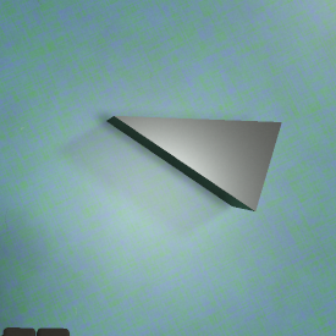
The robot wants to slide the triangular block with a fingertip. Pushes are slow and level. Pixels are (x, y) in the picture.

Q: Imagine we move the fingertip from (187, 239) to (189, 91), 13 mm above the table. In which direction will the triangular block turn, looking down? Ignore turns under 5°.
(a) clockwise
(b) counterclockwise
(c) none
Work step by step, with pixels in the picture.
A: In the picture, it goes mostly up.
The center of mass is at (206, 150).
The push's line passes left of the center of mass.
Pushing up, left of the center of mass, turns it clockwise.
Answer: a
